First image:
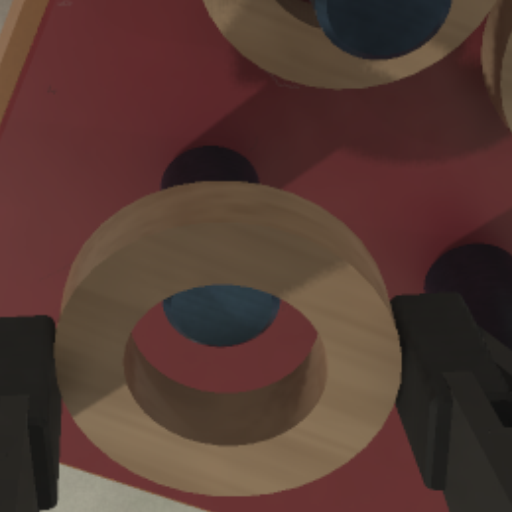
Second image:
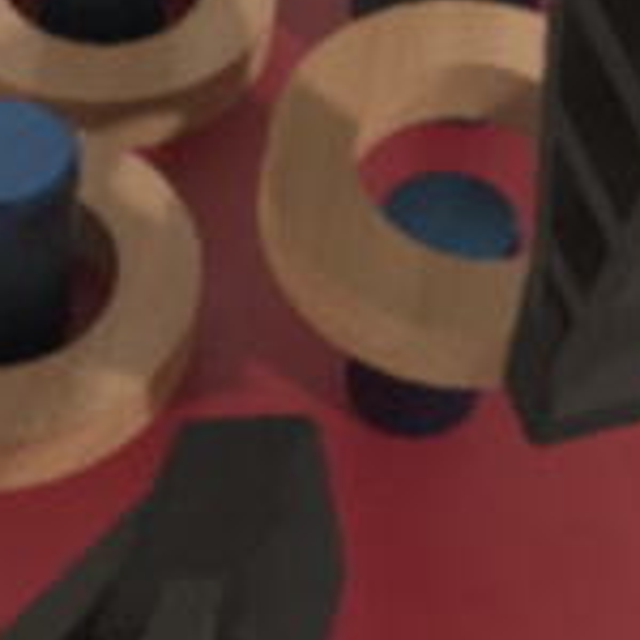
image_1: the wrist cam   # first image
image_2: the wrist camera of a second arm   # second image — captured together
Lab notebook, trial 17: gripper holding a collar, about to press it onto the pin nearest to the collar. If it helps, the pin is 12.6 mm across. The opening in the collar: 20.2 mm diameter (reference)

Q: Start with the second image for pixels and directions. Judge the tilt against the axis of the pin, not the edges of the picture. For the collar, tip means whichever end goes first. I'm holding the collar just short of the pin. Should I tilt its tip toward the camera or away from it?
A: Toward the camera.
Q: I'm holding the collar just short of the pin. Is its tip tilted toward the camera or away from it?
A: Away from the camera.
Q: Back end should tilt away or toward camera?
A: away
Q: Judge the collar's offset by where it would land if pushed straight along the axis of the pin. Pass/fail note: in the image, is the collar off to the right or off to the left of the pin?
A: Off to the right
